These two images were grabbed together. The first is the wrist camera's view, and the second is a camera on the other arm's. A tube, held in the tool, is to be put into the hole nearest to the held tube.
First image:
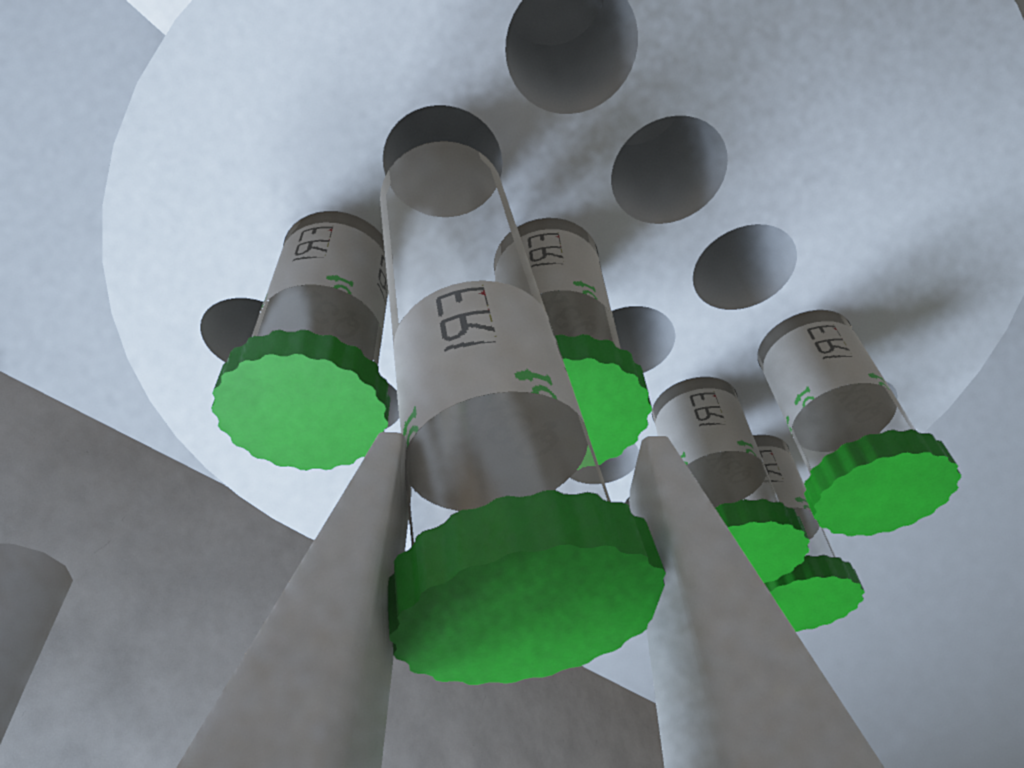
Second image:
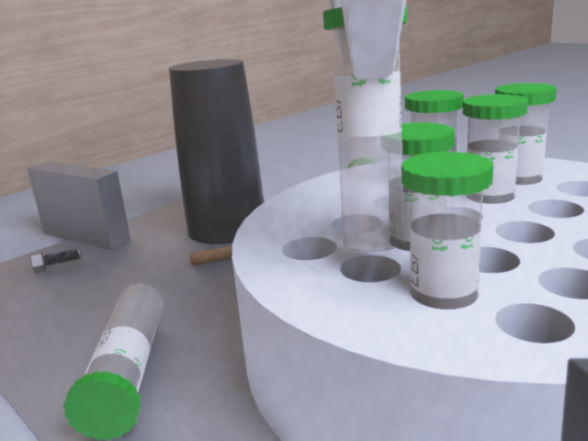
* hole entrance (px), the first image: (442, 164)
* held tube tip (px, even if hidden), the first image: (442, 198)
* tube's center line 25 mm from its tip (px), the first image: (455, 259)
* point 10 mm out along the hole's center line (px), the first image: (441, 184)
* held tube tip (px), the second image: (373, 243)
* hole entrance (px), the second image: (370, 268)
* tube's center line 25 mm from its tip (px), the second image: (371, 191)
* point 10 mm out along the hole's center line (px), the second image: (369, 249)
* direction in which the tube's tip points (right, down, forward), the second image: [0.07, 0.97, 0.25]
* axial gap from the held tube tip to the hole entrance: 12.9 mm
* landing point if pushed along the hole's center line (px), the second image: (374, 267)
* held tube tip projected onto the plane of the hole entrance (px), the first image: (443, 172)
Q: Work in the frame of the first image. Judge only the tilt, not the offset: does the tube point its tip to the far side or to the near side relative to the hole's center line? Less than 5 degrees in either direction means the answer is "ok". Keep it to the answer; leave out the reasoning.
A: ok
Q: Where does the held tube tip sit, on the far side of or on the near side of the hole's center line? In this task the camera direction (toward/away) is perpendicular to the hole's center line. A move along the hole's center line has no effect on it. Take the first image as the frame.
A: far side
